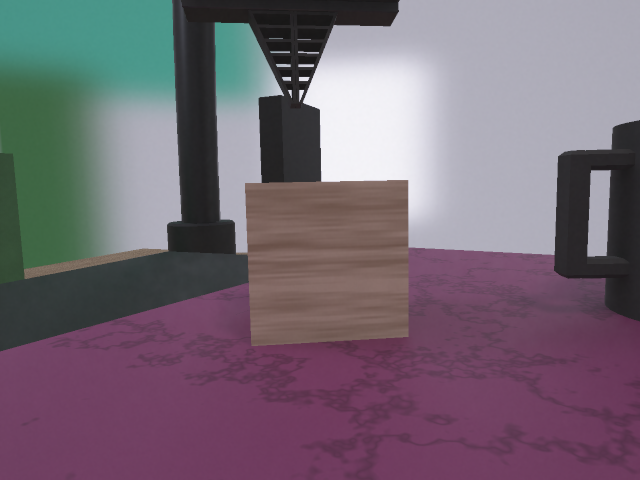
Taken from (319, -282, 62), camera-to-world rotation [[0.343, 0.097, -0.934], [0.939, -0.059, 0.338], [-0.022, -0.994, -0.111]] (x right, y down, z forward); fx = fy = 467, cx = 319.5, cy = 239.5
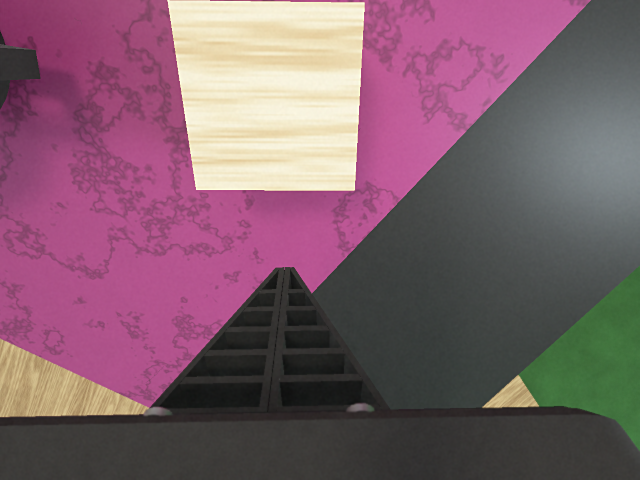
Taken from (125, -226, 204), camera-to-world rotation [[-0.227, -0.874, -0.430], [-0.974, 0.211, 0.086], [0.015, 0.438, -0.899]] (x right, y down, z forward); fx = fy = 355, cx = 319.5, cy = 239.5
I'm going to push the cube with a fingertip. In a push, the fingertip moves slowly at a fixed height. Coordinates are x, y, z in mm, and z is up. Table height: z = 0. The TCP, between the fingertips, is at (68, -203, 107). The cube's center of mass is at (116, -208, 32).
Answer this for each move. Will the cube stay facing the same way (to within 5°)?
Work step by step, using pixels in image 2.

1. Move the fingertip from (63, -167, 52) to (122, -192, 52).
Center of mass: (279, 98)
Path: (222, 240) to (231, 98)
Looking along the push, its line passes 17 mm left of the center of mass.
Pushing on the left turns it clockwise.
Answer: No
